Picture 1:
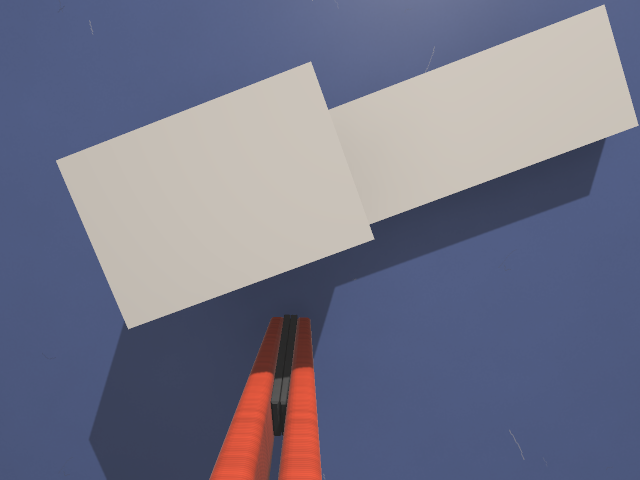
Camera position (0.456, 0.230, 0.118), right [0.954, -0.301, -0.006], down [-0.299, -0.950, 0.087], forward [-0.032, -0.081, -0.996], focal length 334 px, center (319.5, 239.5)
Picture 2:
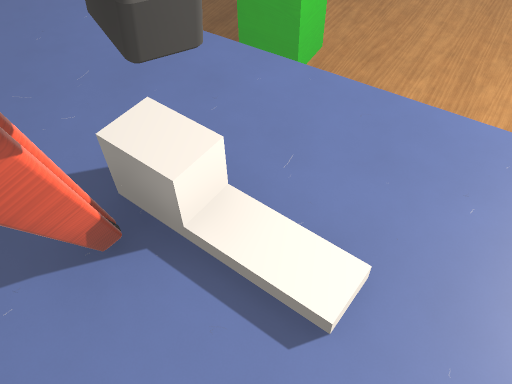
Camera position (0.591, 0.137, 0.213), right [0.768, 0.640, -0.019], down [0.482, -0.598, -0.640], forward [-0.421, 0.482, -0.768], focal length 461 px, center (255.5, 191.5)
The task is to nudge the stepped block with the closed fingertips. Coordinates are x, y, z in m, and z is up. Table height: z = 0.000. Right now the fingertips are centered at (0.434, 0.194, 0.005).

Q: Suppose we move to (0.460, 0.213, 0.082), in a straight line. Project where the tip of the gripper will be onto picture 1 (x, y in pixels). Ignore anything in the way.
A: (402, 347)

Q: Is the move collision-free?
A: Yes
